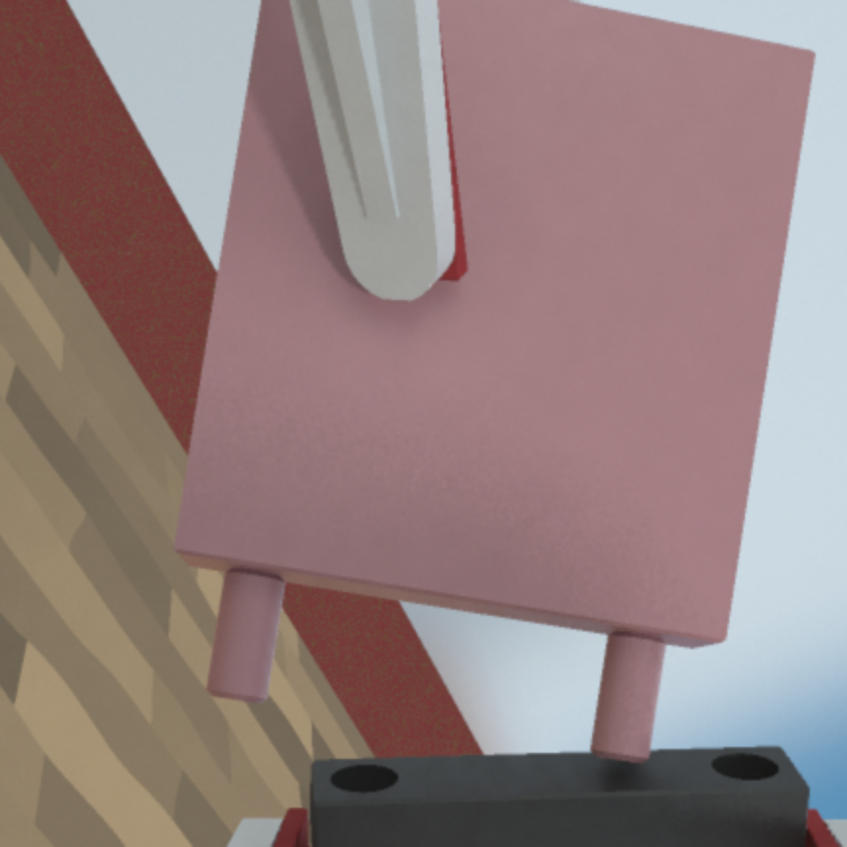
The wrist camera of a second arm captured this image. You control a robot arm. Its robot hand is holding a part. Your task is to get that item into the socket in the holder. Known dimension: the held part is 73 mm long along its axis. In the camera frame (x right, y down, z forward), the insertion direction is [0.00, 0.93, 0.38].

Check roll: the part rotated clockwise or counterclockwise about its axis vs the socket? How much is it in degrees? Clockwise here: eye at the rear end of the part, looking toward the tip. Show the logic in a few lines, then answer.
Across its tip, its midline runs from [206, 695] to [646, 764]
Matched to the socket, that would run from [205, 695] to [645, 764]
So it's rolled about 1° clockwise
Answer: Clockwise, 1°

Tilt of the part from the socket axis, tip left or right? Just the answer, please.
Left

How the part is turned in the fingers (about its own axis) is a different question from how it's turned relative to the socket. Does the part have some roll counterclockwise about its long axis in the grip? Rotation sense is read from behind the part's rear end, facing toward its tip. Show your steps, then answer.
Across its tip, its midline runs from [206, 695] to [646, 764]
Square in the fingers, that would run from [236, 700] to [644, 763]
So it's rolled about 27° counterclockwise
Answer: Yes

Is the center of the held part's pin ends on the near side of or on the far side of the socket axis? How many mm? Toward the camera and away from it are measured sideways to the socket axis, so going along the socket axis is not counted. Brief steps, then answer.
Tip at [429, 730], socket at [556, 772]
Gap along the axis ≈ 4.7 mm
Pushed straight in, it lands at [429, 772]
Its miss has a component of 1.1 px to the near side
Scale that way ≈ 3.98 px/mm
Offset = 1.1 / 3.98 = 0.3 mm
Answer: Near side, 0.3 mm

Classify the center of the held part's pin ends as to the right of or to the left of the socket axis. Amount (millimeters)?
Left, 13.0 mm

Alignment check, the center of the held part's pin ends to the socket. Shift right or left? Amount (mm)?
Right, 13.0 mm

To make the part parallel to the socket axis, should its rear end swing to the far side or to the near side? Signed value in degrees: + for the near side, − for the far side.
23

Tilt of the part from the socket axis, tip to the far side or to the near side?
Near side
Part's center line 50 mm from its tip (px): [504, 246]
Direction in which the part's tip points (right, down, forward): [-0.15, 0.99, -0.02]
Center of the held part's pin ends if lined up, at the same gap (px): [557, 730]
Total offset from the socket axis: 13.1 mm
